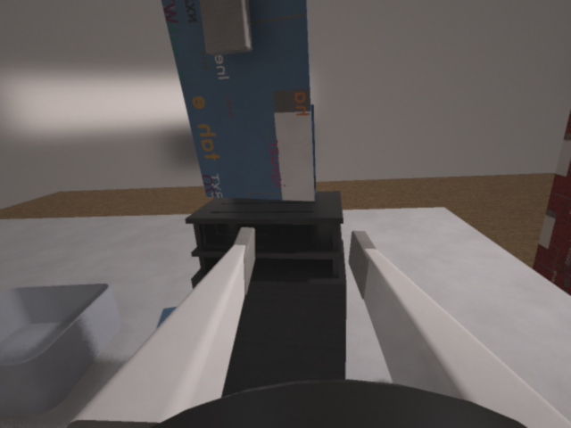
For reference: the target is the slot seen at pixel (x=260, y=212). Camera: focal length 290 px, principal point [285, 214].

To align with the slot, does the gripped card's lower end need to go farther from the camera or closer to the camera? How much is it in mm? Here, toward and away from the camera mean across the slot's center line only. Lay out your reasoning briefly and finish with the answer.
Tip at [257, 198], slot at [260, 212]
Gap along the axis ≈ 10.1 mm
Pushed straight in, it lands at [259, 218]
Its miss has a component of 6.7 px closer to the camera
Scale that way ≈ 0.63 px/mm
Offset = 6.7 / 0.63 = 10.6 mm
Answer: 10.6 mm farther

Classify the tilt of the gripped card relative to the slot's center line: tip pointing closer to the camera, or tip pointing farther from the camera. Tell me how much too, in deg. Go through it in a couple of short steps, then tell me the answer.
If it were straight, the gripped card would be seen about 75° from end-on
It's seen about 66° from end-on
Its back end leans 75 - 66 = 9° closer to the camera, so its tip points farther from the camera
Answer: 9 degrees farther

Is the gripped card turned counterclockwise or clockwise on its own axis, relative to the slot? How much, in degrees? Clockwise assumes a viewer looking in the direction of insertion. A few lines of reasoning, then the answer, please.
Across its tip, its midline runs from [209, 196] to [311, 200]
Matched to the slot, that would run from [206, 199] to [312, 198]
So it's rolled about 7° clockwise
Answer: 7 degrees clockwise

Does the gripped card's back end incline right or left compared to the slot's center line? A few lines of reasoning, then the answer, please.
Tip at [257, 198]
50 mm back along its center line: [241, 83]
If it were straight, that would be at [247, 83]
The difference has a component of 5.3 px left
At about 2.49 px/mm, that's 5.3 / 2.49 = 2.1 mm
Its back end leans asin(2.1 / 50) = 2° that way, so its tip points right
Answer: left
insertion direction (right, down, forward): [0.06, 0.95, 0.32]
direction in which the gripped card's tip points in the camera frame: [0.08, 0.88, 0.47]
